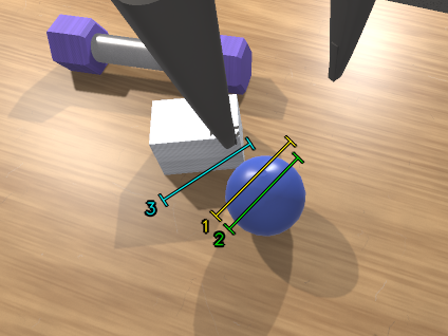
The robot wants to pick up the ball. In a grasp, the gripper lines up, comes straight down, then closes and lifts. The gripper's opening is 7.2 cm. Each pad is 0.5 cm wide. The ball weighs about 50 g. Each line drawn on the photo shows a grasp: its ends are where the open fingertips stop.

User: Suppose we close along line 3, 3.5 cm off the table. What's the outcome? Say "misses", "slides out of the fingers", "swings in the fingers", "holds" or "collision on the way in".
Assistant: misses
